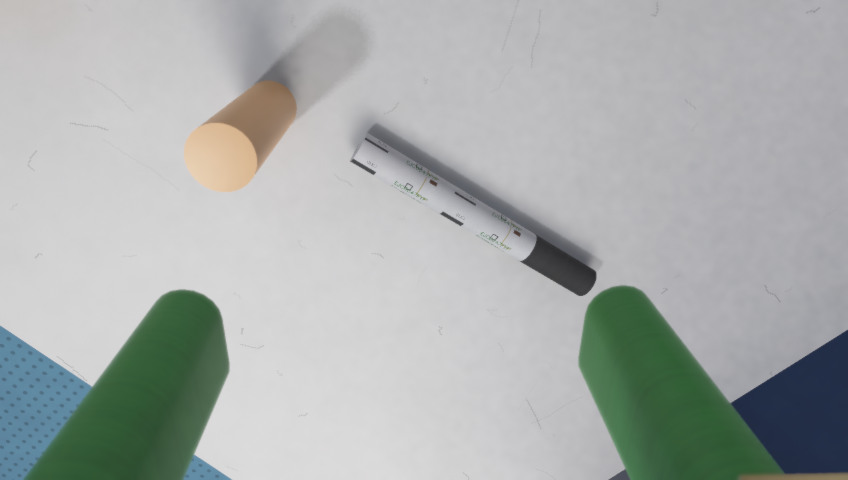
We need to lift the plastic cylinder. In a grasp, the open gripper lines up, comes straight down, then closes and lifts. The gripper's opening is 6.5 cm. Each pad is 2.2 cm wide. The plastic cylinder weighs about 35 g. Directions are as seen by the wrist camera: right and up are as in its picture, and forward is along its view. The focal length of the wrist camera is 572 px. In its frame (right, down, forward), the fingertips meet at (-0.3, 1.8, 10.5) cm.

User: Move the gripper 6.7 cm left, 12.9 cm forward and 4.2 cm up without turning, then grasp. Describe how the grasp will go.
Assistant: A finger catches its edge, and pushes it aside.

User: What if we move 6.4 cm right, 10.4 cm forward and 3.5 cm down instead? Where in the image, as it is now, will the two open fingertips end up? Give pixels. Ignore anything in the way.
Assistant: (501, 386) and (677, 383)

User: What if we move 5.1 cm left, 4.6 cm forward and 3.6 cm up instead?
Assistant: (93, 173) and (343, 173)

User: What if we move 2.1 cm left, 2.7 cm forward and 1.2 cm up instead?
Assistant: (174, 268) and (458, 266)

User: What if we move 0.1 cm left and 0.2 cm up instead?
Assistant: (220, 328) and (575, 324)

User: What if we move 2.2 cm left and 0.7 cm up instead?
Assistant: (106, 302) and (463, 298)

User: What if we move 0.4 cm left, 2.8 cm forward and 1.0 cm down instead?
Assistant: (251, 360) and (531, 356)
